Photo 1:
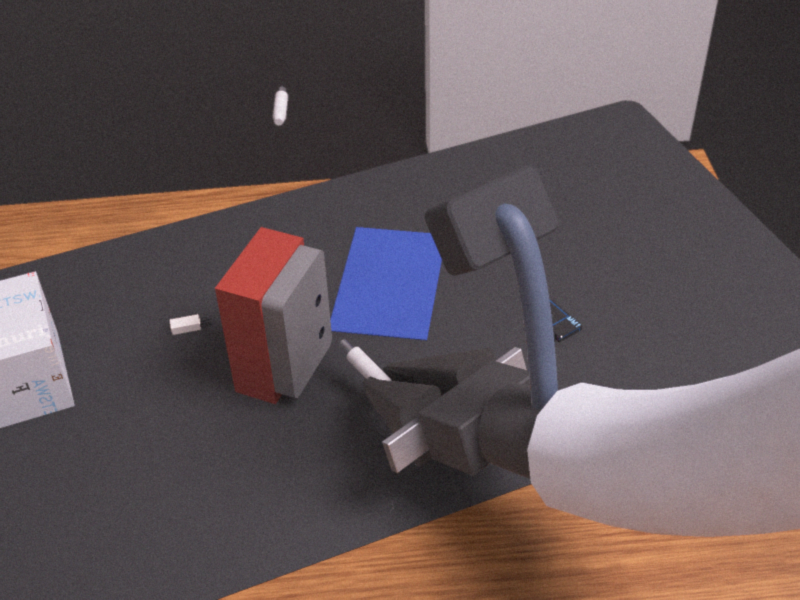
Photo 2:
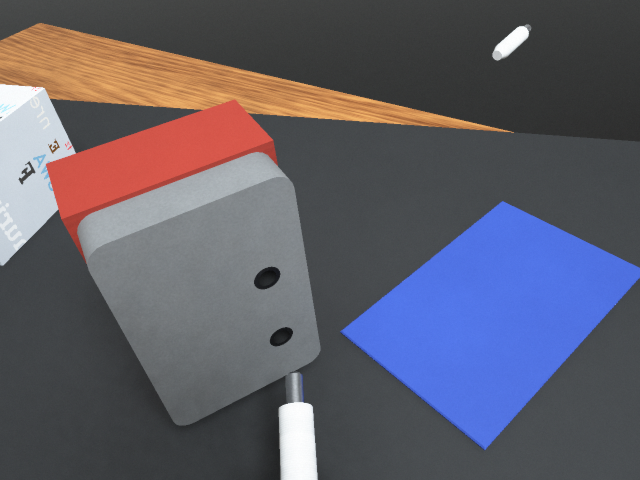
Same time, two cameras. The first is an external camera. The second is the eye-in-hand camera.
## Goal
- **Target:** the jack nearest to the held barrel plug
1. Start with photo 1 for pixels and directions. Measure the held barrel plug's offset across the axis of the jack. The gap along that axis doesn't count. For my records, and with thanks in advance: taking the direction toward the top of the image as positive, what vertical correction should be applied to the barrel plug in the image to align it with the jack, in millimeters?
+2.2 mm
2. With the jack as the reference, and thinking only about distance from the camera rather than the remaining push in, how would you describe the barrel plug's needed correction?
Further from the camera
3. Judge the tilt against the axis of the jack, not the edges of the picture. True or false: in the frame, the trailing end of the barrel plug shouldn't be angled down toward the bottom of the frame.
True
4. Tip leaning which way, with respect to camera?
Away from the camera.
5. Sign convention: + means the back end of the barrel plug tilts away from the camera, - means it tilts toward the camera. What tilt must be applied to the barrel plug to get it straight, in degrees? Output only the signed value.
+7
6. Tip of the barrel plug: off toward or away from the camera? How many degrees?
Away, 7°
